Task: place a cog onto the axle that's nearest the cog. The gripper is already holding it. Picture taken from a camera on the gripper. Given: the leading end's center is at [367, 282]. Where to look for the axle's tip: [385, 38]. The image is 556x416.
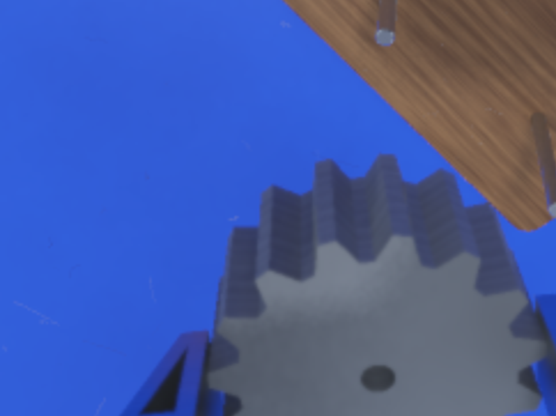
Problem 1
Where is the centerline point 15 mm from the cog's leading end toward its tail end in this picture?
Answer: [373, 341]

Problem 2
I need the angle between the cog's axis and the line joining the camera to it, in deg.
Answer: 38

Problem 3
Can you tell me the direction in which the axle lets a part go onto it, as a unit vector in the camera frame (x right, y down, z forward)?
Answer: [0.11, -0.43, 0.90]

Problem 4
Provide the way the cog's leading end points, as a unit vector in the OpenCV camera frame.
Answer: [-0.02, -0.38, 0.92]

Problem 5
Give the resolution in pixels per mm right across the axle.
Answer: 3.8

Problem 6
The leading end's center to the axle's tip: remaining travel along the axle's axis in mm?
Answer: 93.4 mm

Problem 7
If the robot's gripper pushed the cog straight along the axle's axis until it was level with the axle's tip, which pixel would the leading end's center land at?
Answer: [386, 46]

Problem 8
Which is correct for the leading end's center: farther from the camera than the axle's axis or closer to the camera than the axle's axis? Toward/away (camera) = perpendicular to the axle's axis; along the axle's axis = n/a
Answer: Farther

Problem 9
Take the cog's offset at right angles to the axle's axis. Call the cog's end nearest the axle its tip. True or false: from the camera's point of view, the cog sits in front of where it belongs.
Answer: False

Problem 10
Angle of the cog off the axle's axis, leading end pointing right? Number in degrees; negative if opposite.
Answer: -7

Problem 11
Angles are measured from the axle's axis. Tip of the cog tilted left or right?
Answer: Left
